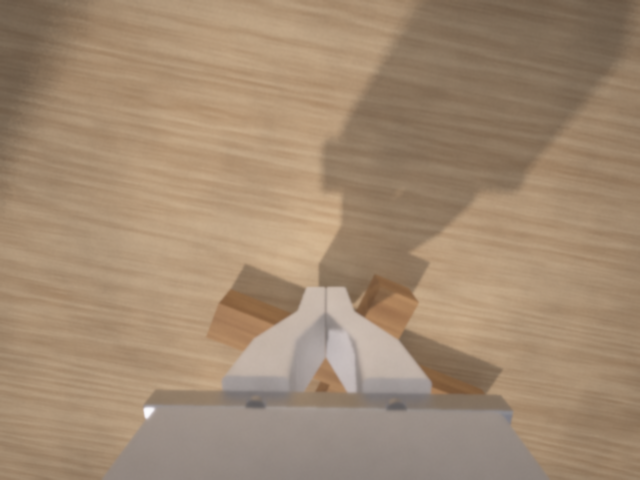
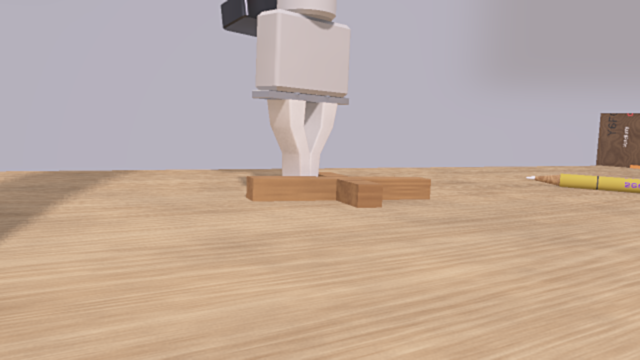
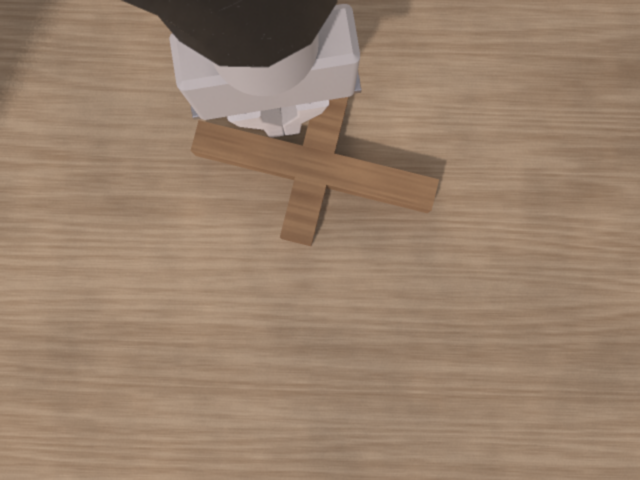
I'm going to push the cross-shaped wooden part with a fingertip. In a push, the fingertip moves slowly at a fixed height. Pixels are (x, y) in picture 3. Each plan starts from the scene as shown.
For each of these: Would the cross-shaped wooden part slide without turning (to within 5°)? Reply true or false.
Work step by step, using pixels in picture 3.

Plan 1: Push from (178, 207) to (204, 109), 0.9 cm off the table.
Center of mass: (314, 167)
Looking along the push, its line passes 7.6 cm left of the center of mass.
Pushing on the left turns it clockwise.
Answer: false

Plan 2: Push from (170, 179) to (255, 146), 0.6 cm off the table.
Center of mass: (314, 167)
Looking along the push, its line passes 2.6 cm left of the center of mass.
Pushing on the left turns it clockwise.
Answer: false

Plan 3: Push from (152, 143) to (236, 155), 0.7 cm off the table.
Center of mass: (314, 167)
The line of the push goes through the center of mass.
That leaves almost no lever to turn it.
Answer: true

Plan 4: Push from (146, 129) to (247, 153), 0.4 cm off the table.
Center of mass: (314, 167)
Looking along the push, its line passes 0.1 cm right of the center of mass.
That leaves almost no lever to turn it.
Answer: true
